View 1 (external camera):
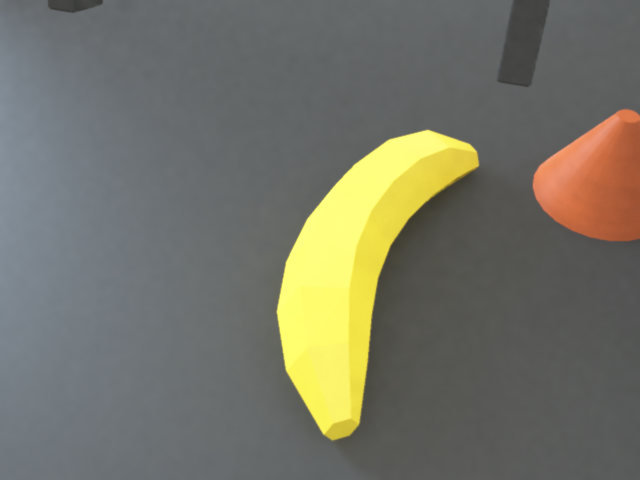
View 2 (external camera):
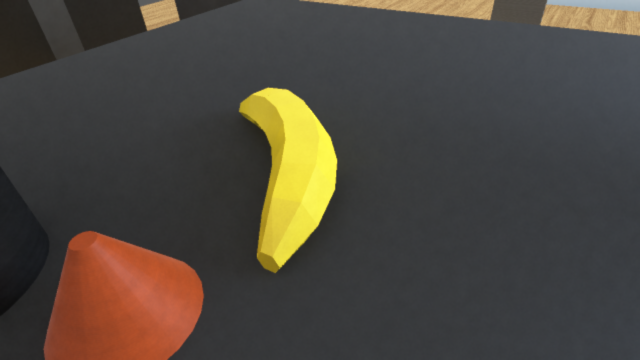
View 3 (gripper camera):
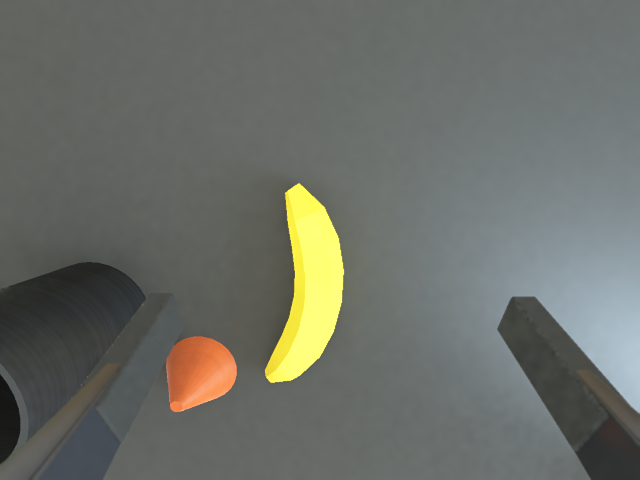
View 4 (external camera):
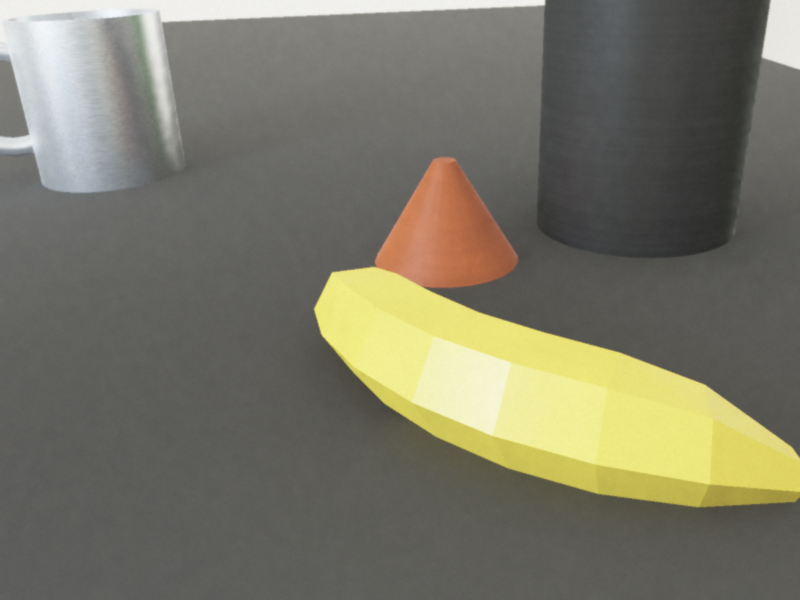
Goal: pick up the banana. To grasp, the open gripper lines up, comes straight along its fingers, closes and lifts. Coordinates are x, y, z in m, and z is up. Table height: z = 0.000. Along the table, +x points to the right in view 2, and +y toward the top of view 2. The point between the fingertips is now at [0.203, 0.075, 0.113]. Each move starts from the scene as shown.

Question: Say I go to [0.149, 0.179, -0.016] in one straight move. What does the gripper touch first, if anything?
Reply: The table

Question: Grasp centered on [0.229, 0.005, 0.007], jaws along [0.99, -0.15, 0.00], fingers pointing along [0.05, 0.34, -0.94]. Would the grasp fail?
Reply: No

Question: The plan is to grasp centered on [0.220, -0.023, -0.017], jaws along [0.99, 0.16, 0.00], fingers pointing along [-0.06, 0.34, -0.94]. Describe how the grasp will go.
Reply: A finger hits the plastic cone on the way in.

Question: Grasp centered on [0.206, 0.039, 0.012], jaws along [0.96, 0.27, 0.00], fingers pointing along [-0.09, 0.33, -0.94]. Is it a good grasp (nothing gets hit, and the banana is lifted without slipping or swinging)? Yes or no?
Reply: Yes

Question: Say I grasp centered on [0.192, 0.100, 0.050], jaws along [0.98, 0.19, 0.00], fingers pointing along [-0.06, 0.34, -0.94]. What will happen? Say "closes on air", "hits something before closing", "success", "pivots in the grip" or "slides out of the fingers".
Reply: closes on air

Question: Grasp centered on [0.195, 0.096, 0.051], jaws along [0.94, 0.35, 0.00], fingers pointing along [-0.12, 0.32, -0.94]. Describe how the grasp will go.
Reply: The fingers miss it, and close on air.
